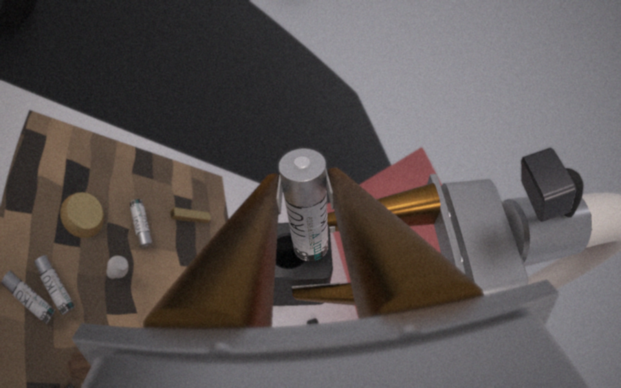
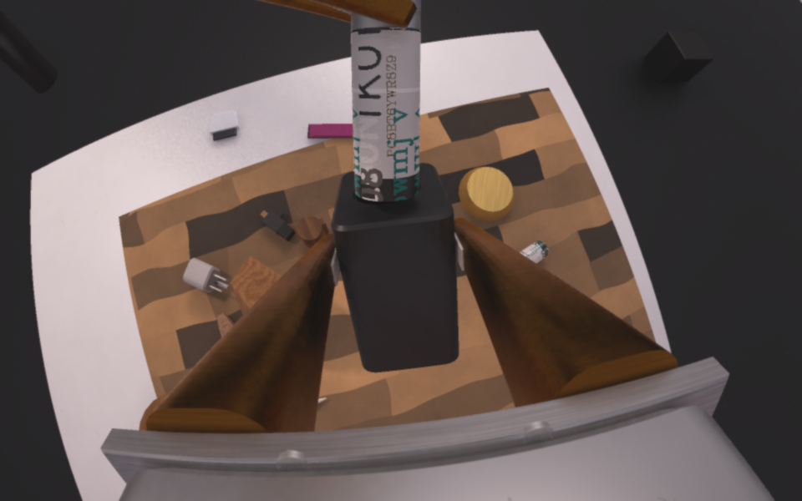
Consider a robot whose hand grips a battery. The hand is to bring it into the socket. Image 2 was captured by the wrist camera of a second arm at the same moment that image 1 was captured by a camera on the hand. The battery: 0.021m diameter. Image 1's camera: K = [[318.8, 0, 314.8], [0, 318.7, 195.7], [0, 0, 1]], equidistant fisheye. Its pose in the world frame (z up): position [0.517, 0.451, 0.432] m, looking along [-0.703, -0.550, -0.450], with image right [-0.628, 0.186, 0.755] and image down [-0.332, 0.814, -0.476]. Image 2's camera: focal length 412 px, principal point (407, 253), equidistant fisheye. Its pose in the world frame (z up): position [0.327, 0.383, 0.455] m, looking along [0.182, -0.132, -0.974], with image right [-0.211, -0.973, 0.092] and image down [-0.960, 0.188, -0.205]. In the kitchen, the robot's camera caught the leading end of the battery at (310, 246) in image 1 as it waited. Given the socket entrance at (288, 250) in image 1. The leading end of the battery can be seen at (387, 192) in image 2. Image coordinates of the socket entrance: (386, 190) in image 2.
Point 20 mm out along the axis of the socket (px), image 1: (287, 235)
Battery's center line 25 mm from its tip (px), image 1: (308, 222)
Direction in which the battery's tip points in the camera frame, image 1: [0.05, 0.65, 0.76]
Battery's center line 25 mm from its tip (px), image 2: (386, 116)
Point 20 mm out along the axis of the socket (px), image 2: (380, 137)
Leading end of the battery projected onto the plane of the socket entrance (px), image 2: (388, 205)
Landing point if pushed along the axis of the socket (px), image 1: (310, 249)
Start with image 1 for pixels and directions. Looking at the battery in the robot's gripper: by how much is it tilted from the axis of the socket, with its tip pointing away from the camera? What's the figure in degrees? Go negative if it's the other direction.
-6
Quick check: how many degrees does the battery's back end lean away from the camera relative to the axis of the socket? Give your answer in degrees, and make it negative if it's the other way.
6
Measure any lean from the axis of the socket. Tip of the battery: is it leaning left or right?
Right.
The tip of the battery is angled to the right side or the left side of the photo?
It is angled to the right side.
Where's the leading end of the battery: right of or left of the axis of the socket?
Right
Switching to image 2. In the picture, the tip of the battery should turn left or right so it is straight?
right
